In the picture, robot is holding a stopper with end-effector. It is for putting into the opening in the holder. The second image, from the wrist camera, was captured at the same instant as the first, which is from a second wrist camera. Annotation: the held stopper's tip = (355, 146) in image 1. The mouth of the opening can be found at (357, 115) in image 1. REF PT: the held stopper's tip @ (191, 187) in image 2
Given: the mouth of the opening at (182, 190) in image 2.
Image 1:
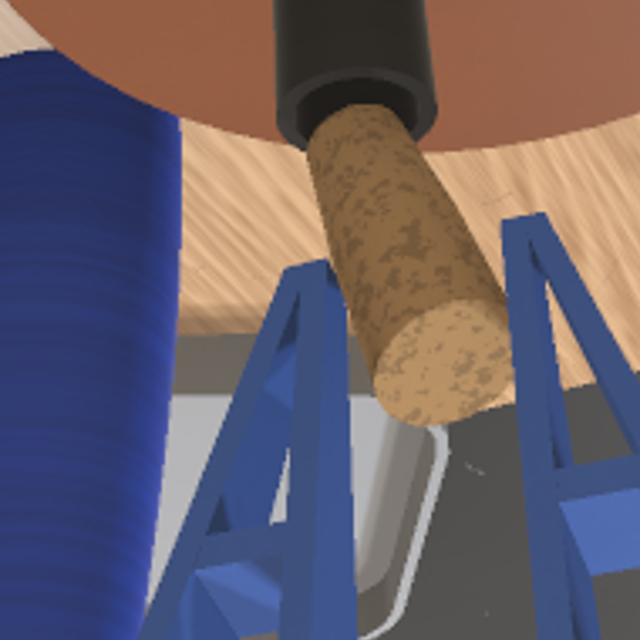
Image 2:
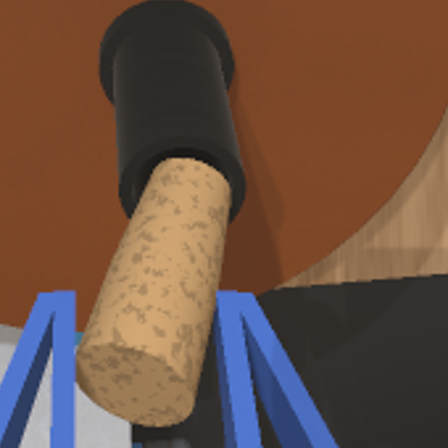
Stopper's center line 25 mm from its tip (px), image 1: (443, 346)
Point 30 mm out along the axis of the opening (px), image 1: (380, 439)
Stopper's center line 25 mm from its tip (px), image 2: (136, 370)
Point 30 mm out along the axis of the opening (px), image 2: (207, 381)
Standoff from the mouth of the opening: 2.0 mm
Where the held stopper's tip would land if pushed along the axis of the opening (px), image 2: (189, 177)
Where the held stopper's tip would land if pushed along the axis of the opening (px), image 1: (354, 128)

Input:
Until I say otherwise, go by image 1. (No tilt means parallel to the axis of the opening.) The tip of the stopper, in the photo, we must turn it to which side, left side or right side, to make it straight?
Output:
right

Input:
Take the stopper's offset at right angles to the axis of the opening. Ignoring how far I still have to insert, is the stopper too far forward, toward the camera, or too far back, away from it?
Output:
It's too far back.

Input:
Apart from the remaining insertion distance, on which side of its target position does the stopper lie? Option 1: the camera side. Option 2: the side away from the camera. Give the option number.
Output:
2

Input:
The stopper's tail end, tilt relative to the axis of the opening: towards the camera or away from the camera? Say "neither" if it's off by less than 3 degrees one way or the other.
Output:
Towards

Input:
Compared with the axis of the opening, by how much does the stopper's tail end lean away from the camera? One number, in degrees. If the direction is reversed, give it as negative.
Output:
-16.9
